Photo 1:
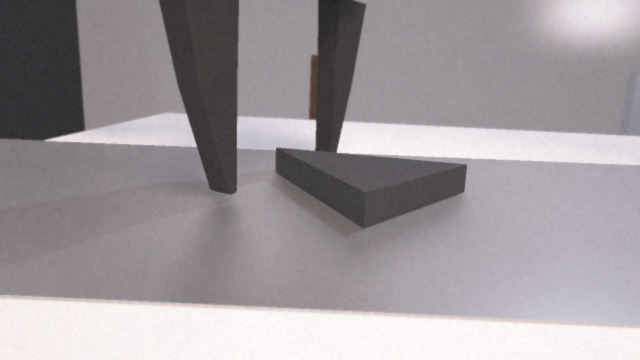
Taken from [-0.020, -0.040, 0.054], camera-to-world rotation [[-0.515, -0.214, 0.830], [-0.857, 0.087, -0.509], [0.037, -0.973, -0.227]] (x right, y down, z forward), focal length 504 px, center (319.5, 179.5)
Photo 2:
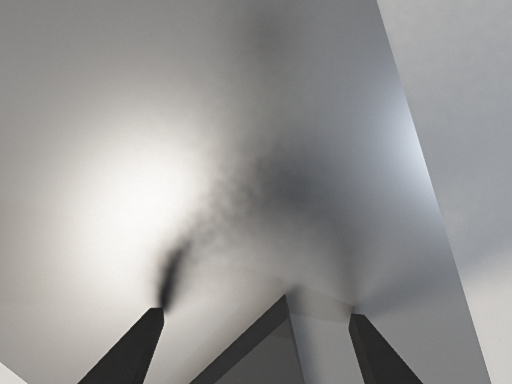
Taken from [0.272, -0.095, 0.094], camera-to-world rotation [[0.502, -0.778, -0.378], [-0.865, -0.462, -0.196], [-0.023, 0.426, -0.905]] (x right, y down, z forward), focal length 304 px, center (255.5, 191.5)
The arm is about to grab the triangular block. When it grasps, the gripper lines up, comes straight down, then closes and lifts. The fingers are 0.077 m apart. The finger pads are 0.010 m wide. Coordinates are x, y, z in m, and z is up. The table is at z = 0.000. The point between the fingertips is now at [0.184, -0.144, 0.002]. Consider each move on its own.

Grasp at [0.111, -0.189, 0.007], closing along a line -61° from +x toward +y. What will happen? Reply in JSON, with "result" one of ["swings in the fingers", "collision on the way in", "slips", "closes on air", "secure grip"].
{"result": "closes on air"}

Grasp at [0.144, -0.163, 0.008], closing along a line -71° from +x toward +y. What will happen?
It's held firmly, and lifts cleanly.

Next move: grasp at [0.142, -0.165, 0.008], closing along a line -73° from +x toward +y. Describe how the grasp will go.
It's held firmly, and lifts cleanly.
